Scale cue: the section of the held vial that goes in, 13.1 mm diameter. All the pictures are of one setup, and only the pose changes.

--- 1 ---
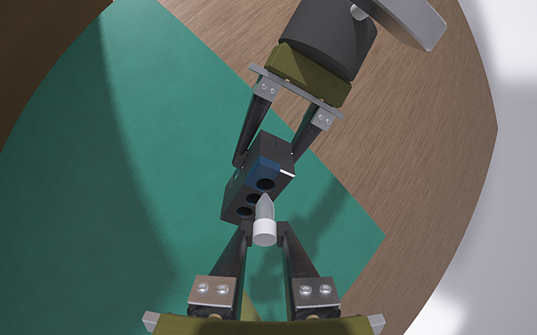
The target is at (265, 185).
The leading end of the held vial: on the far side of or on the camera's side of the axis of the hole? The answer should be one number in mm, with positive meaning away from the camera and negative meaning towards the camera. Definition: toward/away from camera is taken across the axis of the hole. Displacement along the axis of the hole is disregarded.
0.0
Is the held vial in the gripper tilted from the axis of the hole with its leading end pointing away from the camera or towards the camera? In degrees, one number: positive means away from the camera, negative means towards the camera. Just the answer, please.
0
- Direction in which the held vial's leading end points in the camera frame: [0.00, -0.64, 0.77]

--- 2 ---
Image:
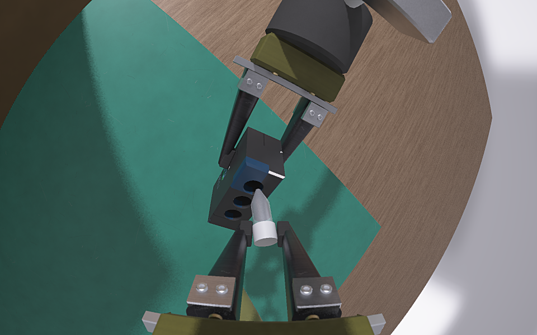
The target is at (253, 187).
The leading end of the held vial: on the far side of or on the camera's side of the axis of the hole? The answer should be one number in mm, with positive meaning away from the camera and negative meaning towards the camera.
1.1
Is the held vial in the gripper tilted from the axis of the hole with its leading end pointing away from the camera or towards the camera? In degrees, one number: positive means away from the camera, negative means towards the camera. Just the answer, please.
-9
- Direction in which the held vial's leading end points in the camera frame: [-0.15, -0.78, 0.61]

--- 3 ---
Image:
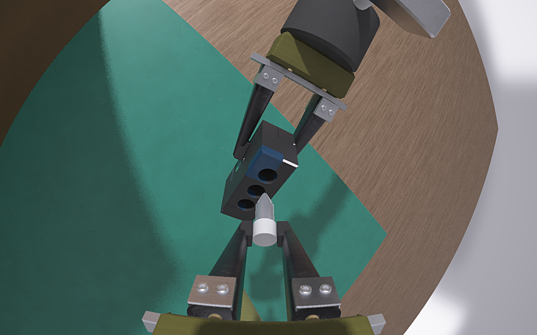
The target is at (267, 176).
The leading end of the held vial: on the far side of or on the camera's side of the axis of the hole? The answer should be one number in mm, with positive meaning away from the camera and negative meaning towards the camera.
9.2
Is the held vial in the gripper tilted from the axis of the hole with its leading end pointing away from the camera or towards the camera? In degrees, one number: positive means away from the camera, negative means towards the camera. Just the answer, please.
1
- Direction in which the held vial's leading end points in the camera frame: [-0.01, -0.63, 0.78]

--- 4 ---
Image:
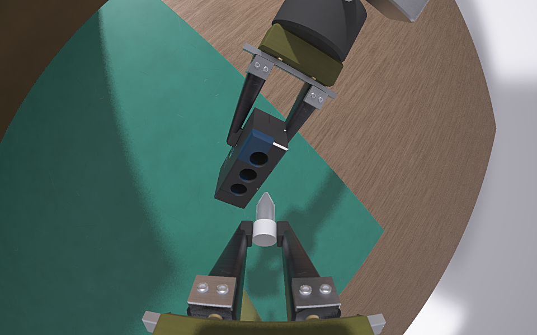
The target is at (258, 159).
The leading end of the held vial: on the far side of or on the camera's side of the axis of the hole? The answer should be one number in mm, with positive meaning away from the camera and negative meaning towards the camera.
14.0
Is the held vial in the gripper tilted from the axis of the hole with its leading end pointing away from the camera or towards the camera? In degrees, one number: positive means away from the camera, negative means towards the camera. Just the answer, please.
-2
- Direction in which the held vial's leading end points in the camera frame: [0.02, -0.66, 0.75]

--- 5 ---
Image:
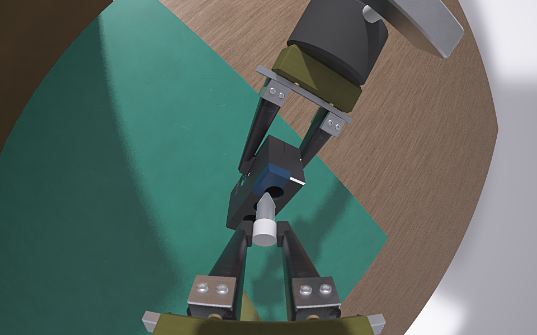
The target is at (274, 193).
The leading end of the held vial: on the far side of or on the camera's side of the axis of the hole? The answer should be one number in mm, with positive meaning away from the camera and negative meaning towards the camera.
-0.7
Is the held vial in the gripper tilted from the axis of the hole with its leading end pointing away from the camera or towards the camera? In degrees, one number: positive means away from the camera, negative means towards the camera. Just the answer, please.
-1
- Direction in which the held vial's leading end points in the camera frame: [0.04, -0.66, 0.75]

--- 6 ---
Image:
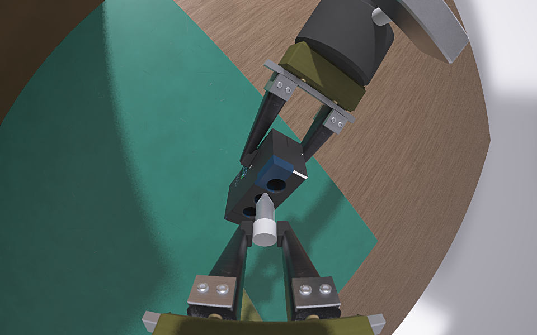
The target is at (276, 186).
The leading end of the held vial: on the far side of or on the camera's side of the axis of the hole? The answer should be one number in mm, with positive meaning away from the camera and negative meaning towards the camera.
3.2
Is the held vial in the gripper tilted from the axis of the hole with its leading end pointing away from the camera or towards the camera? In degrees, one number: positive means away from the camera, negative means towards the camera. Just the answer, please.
0
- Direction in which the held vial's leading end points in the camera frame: [0.00, -0.64, 0.77]

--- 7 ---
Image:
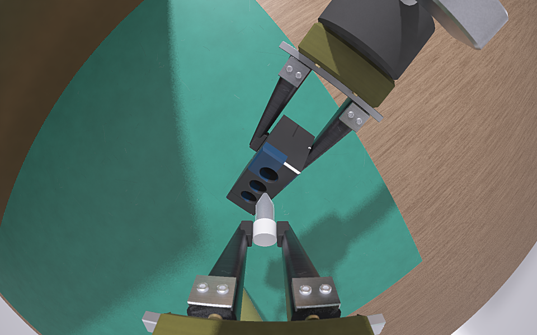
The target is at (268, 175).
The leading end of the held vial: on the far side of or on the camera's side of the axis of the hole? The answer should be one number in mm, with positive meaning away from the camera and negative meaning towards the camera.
15.1
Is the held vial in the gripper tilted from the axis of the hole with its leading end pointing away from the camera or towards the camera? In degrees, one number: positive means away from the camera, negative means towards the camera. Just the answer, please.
11
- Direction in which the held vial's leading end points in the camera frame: [0.00, -0.64, 0.77]

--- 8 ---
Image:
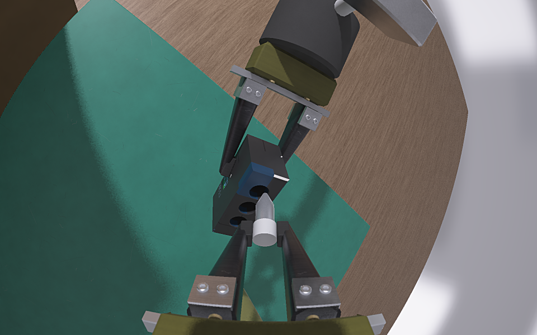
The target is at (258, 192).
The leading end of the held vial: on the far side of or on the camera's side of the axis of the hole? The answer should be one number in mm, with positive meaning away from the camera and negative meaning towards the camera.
2.1
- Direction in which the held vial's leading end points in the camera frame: [0.00, -0.64, 0.77]
